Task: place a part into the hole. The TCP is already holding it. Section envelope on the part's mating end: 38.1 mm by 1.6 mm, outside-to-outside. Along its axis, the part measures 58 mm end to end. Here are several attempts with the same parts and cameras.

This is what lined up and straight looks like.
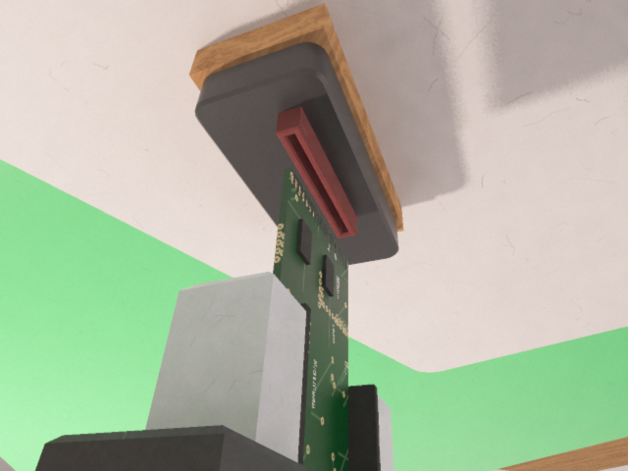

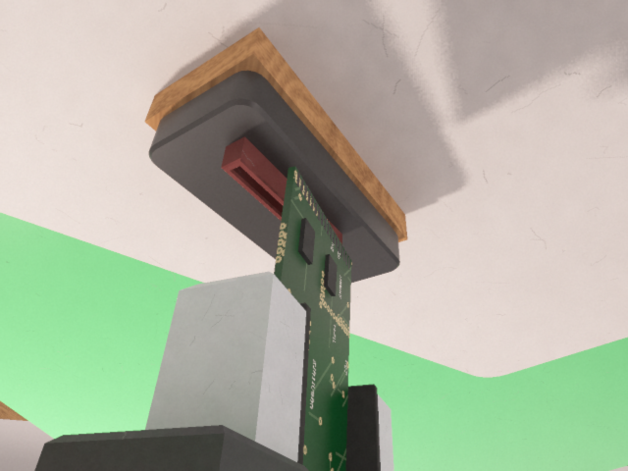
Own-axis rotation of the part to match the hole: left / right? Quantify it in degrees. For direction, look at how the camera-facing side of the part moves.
11.9° left

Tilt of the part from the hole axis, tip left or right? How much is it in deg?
1.6° right

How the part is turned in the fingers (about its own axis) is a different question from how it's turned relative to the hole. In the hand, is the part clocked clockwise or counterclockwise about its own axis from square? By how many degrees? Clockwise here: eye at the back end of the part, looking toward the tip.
0.0°

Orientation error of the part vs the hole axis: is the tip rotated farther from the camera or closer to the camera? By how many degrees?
0.9° closer
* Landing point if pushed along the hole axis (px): (324, 214)

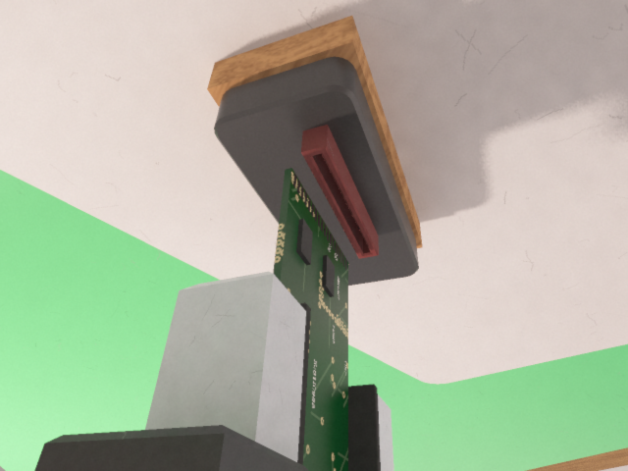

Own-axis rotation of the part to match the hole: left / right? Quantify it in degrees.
0.5° right

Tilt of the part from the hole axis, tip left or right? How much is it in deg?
0.2° right

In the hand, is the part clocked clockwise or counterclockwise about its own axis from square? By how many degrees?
0.0°

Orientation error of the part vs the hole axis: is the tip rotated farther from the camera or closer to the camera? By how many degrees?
0.2° farther
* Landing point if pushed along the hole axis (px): (321, 214)

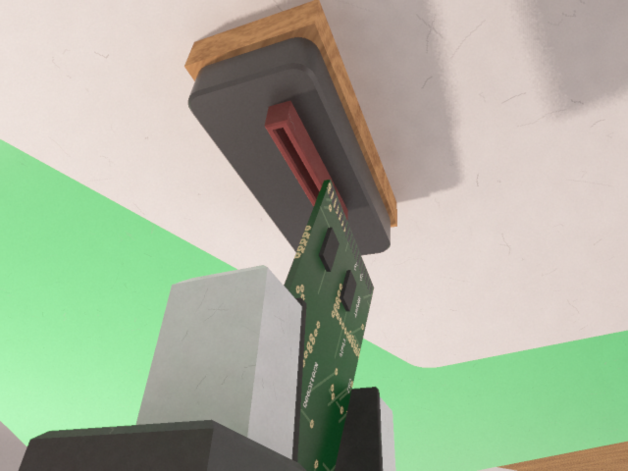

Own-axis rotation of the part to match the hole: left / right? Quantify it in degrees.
0.0°

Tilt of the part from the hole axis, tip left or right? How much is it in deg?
10.0° right

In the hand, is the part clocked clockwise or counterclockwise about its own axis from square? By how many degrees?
0.6° counterclockwise

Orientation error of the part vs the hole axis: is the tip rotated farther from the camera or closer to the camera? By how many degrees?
7.2° farther
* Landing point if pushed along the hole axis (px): (353, 199)

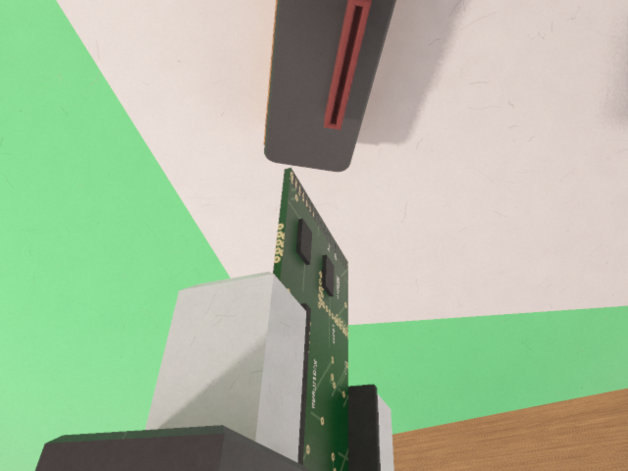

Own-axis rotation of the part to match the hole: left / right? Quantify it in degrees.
30.1° right

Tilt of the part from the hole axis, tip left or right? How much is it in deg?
0.6° left

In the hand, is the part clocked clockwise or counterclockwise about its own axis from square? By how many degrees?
0.0°

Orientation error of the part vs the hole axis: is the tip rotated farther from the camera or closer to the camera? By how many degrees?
4.2° closer
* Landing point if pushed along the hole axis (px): (327, 98)

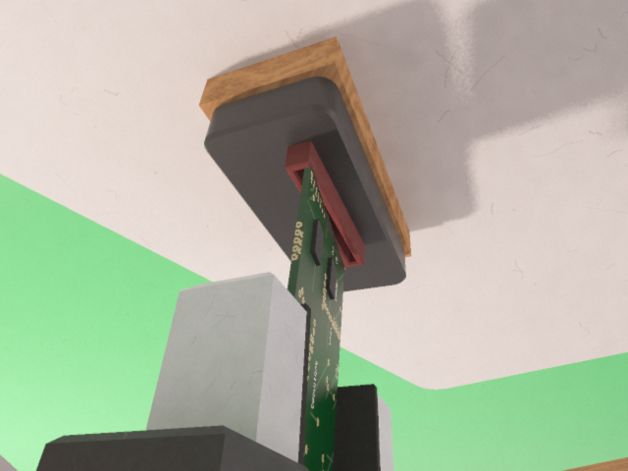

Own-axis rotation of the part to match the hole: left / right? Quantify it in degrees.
8.1° left

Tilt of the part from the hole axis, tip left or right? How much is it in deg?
1.5° right

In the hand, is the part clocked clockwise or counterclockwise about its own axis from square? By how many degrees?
8.0° clockwise

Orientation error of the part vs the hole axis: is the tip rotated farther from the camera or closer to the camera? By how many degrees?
0.3° farther
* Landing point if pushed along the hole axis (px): (327, 214)

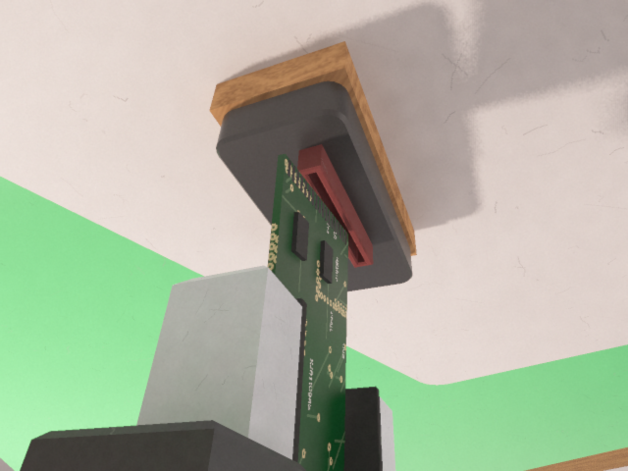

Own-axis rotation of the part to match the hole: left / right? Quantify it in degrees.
0.0°

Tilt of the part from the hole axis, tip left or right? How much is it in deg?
0.4° right

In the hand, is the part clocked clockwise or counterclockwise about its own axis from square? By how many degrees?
0.4° clockwise

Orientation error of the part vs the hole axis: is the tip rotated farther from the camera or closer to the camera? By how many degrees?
11.5° closer
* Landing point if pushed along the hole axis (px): (319, 186)

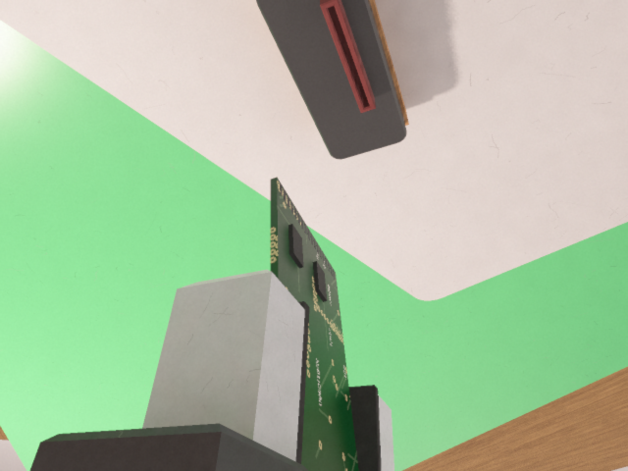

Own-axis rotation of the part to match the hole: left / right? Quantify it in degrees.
0.0°

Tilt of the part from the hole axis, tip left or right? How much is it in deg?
3.5° left

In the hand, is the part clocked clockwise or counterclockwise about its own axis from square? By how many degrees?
0.2° clockwise

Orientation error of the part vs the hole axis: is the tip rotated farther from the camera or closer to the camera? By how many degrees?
3.0° farther
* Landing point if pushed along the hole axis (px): (308, 75)
